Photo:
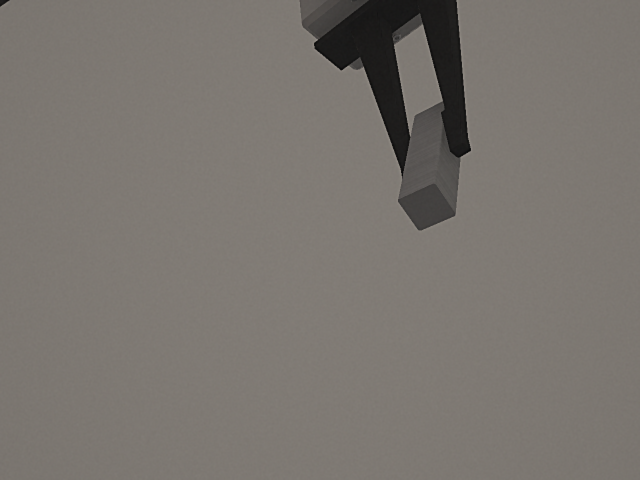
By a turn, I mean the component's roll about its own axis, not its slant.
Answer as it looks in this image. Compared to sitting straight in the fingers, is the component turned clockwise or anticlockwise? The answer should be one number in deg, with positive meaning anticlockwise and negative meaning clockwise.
-6
